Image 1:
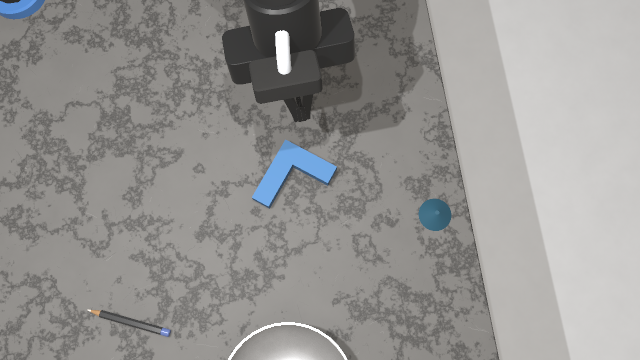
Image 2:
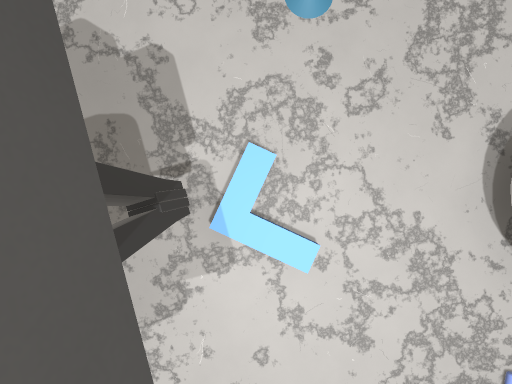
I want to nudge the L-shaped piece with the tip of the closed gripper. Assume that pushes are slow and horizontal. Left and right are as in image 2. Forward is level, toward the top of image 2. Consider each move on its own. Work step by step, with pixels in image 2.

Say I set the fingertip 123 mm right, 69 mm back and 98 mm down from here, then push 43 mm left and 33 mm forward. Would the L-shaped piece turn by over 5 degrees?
Center of mass: (258, 214)
Path: (338, 274) to (290, 238)
The line of the push goes through the center of mass.
That leaves almost no lever to turn it.
Answer: No

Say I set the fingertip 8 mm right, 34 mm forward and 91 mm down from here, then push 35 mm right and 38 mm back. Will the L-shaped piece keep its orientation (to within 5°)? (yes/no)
Center of mass: (258, 214)
Path: (209, 160) to (249, 203)
The line of the push goes through the center of mass.
That leaves almost no lever to turn it.
Answer: yes
